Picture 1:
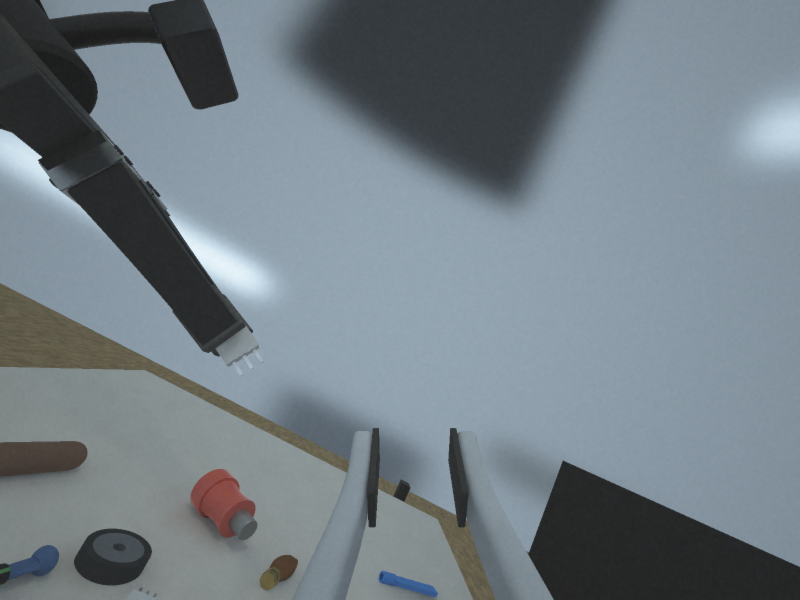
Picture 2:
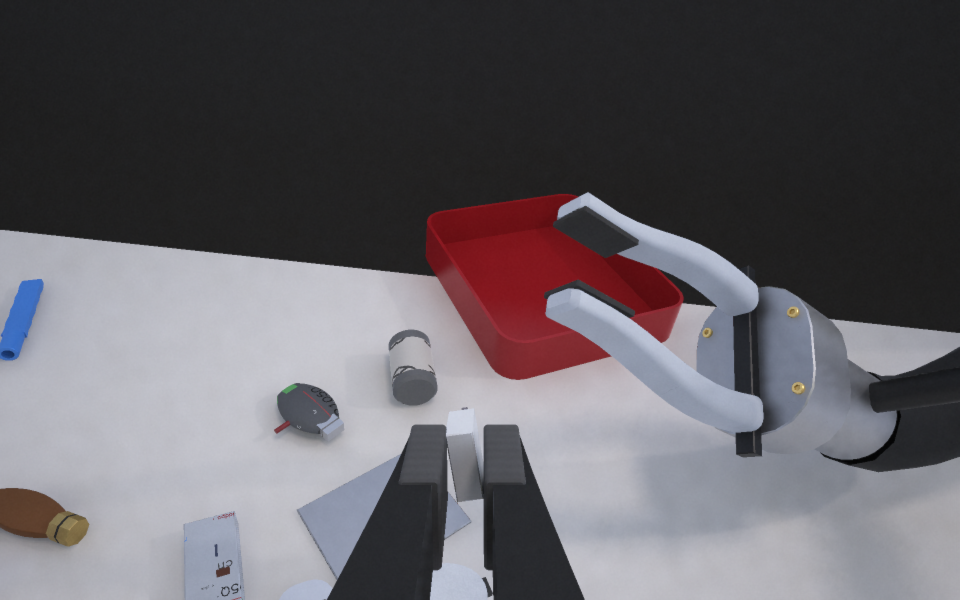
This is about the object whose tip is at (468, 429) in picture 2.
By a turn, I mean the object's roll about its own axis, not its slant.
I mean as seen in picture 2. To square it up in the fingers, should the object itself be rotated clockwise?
Yes
